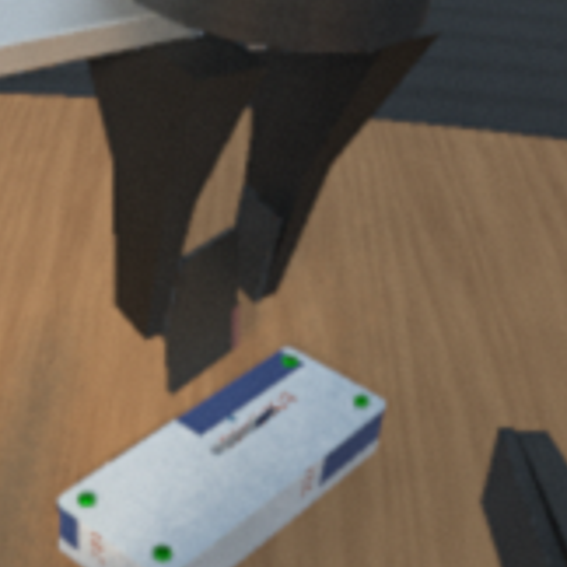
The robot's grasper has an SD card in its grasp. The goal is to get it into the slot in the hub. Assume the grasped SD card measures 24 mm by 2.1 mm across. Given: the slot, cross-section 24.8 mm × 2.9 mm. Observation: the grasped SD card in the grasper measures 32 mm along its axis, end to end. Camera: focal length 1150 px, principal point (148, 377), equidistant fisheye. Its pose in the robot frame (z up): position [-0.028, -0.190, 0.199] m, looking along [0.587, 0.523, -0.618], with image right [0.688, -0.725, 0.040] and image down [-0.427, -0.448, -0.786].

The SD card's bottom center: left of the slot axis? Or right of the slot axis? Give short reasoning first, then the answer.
Bottom at (204, 368), slot at (246, 428)
Gap along the axis ≈ 22.2 mm
Pushed straight in, it lands at (198, 440)
Its miss has a component of 47.1 px left
Scale that way ≈ 4.07 px/mm
Offset = 47.1 / 4.07 = 11.6 mm
Answer: Left
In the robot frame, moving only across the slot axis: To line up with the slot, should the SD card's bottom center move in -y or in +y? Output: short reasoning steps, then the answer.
Move right ≈ 11.6 mm, along [0.60, -0.80, 0.00]
Move away from the camera ≈ 6.5 mm, along [0.80, 0.60, 0.00]
y: 11.6 × -0.8 + 6.5 × 0.6 = -5.4 mm
Answer: -y
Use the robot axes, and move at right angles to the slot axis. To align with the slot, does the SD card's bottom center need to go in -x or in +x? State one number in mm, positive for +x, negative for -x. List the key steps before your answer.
Move right ≈ 11.6 mm, along [0.60, -0.80, 0.00]
Move away from the camera ≈ 6.5 mm, along [0.80, 0.60, 0.00]
x: 11.6 × 0.6 + 6.5 × 0.8 = 12.2 mm
Answer: 12.2
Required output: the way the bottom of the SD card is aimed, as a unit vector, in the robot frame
[0.05, -0.09, -0.99]
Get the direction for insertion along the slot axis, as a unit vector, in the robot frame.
[0.00, 0.00, -1.00]
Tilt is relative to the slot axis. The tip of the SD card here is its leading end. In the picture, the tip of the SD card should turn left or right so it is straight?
left
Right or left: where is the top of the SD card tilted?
left
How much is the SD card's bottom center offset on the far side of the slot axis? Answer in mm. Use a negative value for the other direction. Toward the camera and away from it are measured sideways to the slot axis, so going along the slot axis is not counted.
-6.5
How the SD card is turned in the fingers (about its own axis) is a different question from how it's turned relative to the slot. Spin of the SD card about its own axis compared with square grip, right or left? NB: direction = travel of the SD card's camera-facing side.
Right
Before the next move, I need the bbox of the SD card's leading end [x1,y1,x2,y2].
[167, 342, 239, 395]
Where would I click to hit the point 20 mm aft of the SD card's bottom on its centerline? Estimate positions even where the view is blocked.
(201, 295)
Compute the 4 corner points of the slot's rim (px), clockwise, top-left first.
(209, 448), (273, 403), (282, 408), (218, 454)
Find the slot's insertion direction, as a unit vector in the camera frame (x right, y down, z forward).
[-0.04, 0.79, 0.62]
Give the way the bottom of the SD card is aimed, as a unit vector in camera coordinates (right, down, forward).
[0.07, 0.80, 0.60]
